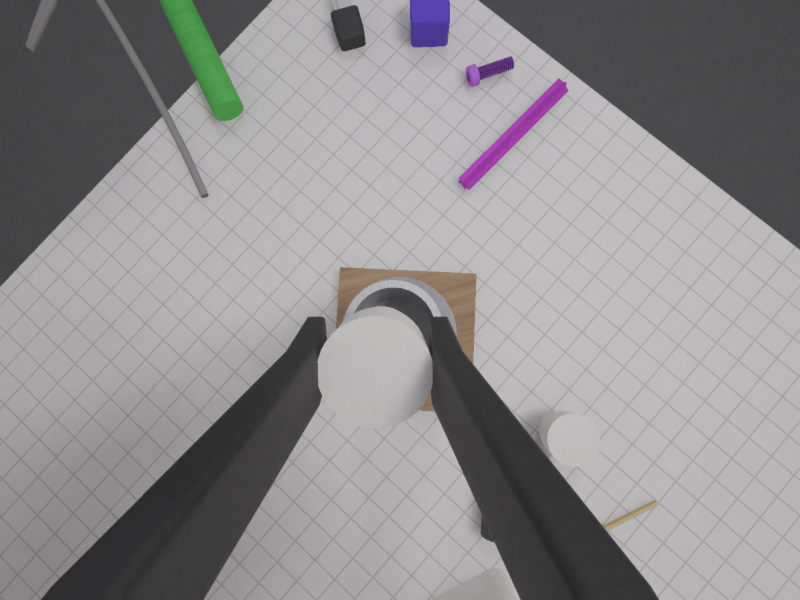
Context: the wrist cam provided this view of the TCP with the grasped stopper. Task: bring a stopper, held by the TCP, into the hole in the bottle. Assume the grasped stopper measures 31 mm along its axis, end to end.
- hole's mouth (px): (392, 329)
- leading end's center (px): (381, 339)
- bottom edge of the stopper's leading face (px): (381, 372)
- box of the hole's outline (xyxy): [350, 287, 435, 372]
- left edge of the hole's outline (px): (350, 329)
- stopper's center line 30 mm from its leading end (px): (375, 372)
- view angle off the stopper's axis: 14.8 deg
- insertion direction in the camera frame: [0.04, 0.10, 0.99]
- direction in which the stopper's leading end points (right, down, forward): [0.01, -0.17, 0.99]

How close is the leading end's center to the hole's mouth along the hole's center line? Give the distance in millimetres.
Hard to tell from nearly end-on: roughly 0 to 15 mm. A look from the side would settle it.
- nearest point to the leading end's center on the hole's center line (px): (392, 328)
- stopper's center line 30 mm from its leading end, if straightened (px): (371, 337)
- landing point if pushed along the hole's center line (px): (382, 340)

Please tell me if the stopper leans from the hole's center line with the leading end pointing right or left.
left

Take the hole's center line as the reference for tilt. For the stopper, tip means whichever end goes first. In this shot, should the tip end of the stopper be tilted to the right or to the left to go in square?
It should be tilted to the right.

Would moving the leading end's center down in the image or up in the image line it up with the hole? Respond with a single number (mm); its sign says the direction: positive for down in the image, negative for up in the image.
-3.2

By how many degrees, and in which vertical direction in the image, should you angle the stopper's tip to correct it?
15.7° down

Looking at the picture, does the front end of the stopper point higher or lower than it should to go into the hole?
higher
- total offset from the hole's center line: 4.5 mm
